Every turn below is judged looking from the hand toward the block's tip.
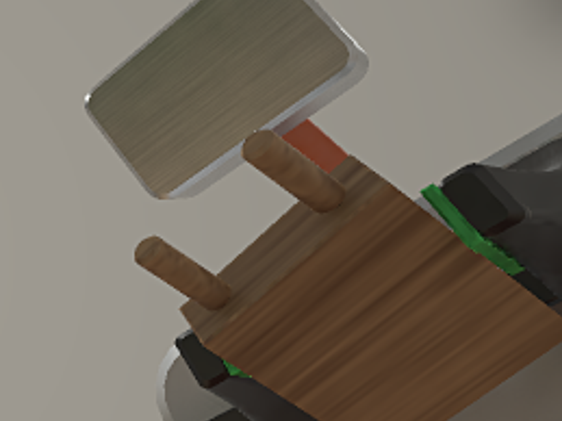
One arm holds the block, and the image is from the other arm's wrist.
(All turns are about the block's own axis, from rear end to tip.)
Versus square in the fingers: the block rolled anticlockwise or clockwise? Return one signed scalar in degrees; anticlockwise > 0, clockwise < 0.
-11
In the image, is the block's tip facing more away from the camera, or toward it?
toward
